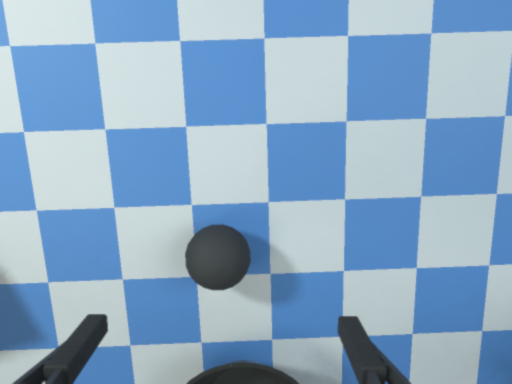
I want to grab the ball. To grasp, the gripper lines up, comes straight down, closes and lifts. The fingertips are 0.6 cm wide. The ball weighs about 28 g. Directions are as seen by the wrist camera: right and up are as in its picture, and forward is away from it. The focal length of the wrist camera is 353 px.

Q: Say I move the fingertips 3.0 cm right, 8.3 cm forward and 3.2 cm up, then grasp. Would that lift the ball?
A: No.

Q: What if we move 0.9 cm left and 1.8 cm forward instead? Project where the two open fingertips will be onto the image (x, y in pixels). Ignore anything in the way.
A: (106, 309) and (312, 311)

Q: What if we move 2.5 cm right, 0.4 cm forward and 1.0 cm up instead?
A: (167, 297) and (389, 298)

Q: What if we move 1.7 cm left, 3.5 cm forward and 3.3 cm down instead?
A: (103, 359) and (291, 360)

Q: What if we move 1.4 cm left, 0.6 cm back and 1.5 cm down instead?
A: (68, 363) and (307, 364)

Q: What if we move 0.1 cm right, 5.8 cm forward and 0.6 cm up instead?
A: (149, 277) and (317, 278)

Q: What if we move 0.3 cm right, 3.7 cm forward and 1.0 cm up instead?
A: (141, 280) and (327, 282)

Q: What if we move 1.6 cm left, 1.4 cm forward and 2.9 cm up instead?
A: (88, 252) and (298, 254)
